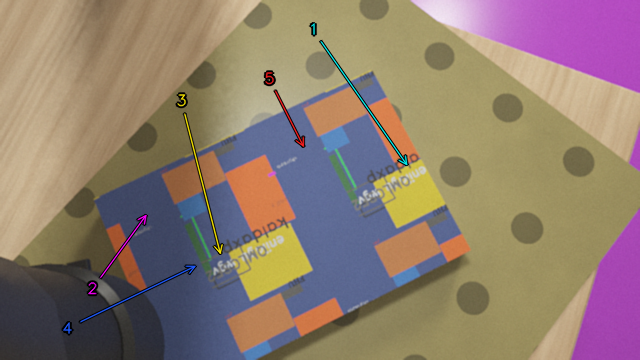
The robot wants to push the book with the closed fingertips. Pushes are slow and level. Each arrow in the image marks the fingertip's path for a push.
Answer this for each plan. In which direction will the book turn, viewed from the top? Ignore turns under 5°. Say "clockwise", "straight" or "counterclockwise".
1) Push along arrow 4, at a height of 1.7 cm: straight
